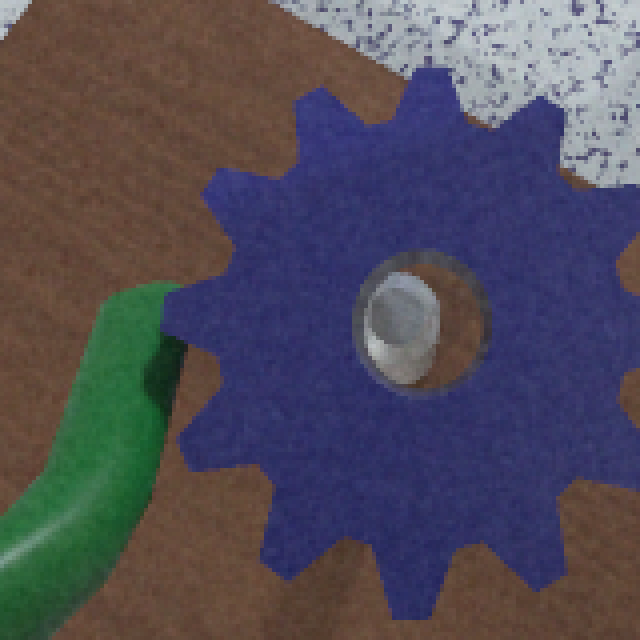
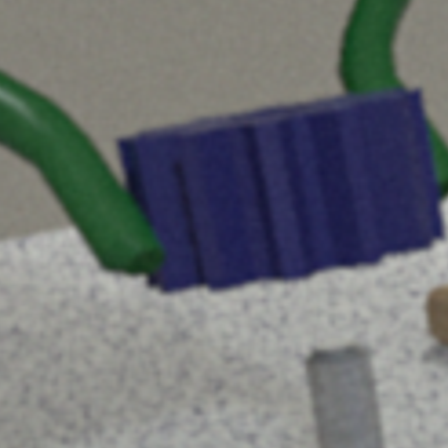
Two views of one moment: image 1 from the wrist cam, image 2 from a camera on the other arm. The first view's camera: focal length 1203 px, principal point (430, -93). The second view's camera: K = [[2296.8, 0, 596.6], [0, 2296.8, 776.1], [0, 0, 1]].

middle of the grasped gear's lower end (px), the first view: (423, 325)
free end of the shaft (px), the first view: (396, 316)
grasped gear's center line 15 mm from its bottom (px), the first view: (422, 323)
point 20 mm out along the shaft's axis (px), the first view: (391, 294)
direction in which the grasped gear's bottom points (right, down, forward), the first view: [0.00, 0.34, 0.94]
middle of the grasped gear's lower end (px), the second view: (298, 263)
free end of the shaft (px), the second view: (335, 344)
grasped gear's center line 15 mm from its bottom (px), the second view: (273, 137)
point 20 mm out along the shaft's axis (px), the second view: (309, 180)
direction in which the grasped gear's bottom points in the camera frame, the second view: [0.15, 0.93, 0.34]
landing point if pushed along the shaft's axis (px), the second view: (312, 347)
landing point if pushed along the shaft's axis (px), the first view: (423, 334)

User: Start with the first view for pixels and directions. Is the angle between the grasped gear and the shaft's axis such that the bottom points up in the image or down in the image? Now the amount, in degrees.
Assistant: up, 3.7 degrees

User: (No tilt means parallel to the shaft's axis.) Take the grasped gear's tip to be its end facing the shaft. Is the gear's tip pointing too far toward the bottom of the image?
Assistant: No

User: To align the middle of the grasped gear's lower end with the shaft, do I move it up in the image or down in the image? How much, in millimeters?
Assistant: up, 1.6 mm

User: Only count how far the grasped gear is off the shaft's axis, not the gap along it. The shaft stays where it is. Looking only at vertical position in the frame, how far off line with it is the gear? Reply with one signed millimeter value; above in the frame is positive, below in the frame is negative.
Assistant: -1.6 mm

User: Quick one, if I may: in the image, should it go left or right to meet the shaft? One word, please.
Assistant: left

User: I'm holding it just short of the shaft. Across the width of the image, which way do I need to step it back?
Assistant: To the left.

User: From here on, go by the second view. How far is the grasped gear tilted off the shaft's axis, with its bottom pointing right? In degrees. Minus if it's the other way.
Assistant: +1.7
